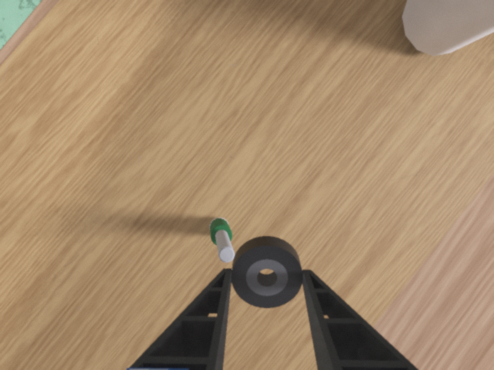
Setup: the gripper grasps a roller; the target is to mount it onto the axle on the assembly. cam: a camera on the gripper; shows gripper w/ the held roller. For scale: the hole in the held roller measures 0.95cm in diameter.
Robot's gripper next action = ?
Tilt the roller's rear end 8.0° to the right and 15.9° toward the top of the picture, pivoting on its leading end. Move the roller 18.3 mm to the left and 0.8 mm toward the top of the picture. Then guide it straight on.

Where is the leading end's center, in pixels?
[266, 265]

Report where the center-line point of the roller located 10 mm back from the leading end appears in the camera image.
[266, 276]

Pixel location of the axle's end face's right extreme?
[233, 254]

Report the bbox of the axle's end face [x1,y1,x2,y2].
[219, 248, 233, 261]

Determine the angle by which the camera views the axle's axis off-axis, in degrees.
13.5°

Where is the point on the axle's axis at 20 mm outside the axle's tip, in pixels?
[229, 264]

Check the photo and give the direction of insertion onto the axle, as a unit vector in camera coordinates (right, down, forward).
[-0.12, -0.03, 0.99]

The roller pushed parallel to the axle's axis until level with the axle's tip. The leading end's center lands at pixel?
[259, 255]

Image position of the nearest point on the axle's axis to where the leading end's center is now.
[229, 265]
